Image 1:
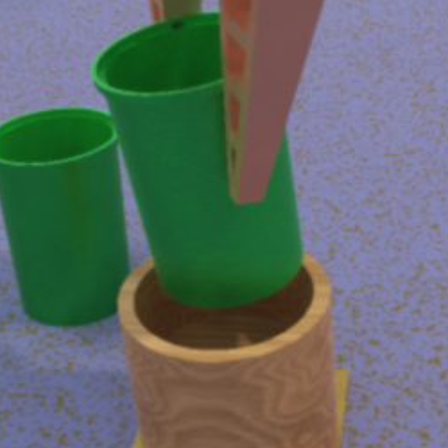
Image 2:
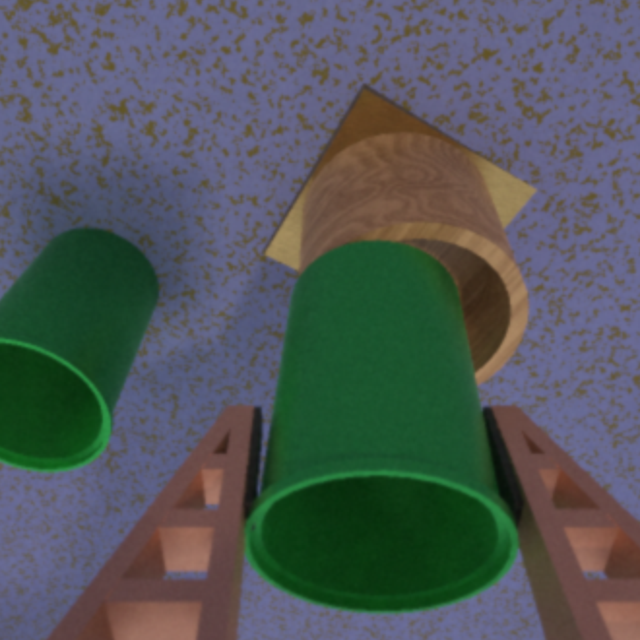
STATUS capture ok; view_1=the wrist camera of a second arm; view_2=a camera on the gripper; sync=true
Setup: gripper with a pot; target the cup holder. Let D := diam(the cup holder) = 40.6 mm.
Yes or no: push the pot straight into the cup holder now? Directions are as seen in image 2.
No. Tilt the pot's back end 3° right and 4° to the near side, pivoting on its tip. Shift the pot 7.1 mm right and 6.1 mm to the far side. Then push it straight in.
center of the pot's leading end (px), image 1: (230, 263)
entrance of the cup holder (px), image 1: (222, 292)
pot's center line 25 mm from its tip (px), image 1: (210, 170)
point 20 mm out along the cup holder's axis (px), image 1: (214, 217)
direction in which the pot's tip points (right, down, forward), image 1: [0.22, 0.84, 0.49]
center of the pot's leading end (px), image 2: (374, 309)
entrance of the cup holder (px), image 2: (411, 323)
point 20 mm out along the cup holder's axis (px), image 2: (421, 389)
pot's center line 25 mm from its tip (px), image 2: (375, 402)
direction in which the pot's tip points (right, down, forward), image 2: [0.05, -0.70, 0.71]
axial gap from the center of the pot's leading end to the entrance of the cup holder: 1.6 mm
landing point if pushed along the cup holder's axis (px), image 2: (373, 304)
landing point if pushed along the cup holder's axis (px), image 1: (230, 268)
